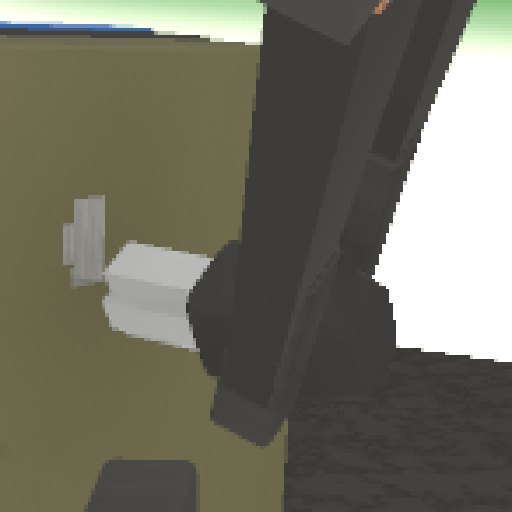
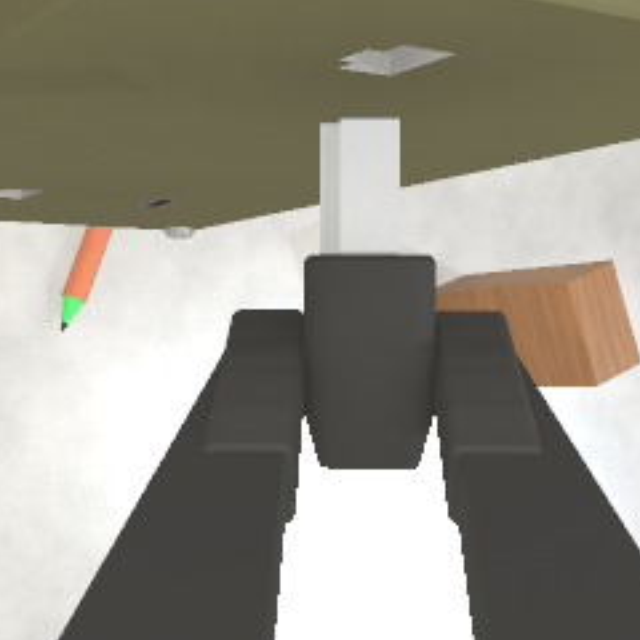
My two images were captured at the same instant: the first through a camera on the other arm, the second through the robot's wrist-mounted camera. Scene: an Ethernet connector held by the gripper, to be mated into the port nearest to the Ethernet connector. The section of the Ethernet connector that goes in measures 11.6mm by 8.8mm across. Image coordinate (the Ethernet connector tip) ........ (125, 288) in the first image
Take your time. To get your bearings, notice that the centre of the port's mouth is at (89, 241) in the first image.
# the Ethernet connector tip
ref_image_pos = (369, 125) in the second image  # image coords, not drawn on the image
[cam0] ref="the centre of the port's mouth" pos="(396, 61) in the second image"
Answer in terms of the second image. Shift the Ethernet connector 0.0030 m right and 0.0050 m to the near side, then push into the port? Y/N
No. Tilt the Ethernet connector's tail end 2 degrees to the near side, pivoting on its leading end. Turn it 34 degrees clockwise, as seen from its tail end. Then make that move, and slide it straight in.
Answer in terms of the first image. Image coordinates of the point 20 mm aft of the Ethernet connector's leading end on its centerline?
(251, 314)
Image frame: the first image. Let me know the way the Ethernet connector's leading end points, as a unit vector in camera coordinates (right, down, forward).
[-0.89, -0.22, 0.41]
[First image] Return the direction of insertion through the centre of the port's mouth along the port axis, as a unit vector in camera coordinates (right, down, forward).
[-0.88, -0.18, 0.44]
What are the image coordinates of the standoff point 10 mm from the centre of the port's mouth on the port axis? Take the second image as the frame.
(397, 151)
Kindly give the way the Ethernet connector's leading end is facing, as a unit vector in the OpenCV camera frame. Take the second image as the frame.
[0.00, -1.00, 0.01]
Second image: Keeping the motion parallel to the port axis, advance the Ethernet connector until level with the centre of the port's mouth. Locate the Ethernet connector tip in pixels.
(369, 72)
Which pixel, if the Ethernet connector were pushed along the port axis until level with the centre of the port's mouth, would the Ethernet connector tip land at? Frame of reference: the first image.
(89, 282)
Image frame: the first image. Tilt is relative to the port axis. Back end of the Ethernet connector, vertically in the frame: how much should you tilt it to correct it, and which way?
2°, up
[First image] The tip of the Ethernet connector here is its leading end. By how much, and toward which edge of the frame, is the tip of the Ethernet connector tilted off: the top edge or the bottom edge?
2° toward the top edge
